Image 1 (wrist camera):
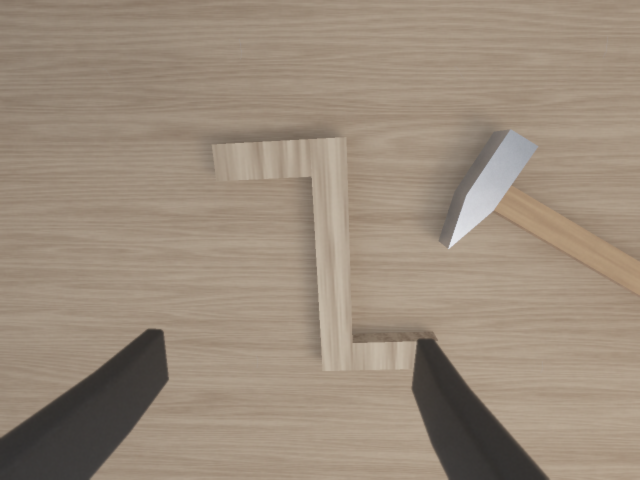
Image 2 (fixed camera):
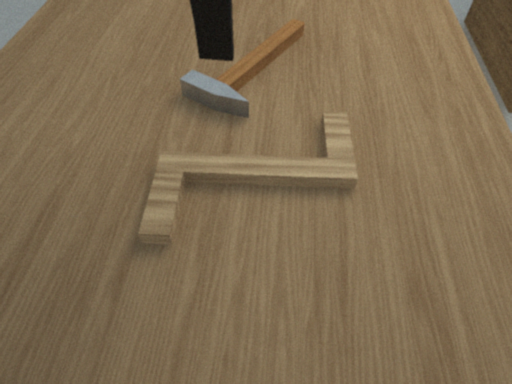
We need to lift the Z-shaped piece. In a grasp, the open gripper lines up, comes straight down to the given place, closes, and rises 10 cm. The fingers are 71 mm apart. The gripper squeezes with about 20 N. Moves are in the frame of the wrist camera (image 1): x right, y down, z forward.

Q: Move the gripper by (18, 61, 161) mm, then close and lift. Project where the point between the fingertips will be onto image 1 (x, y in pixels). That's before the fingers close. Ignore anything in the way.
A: (331, 362)

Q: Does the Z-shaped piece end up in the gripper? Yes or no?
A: No

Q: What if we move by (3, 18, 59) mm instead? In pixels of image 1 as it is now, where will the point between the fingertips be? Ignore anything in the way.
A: (307, 353)

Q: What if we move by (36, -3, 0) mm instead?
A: (416, 350)
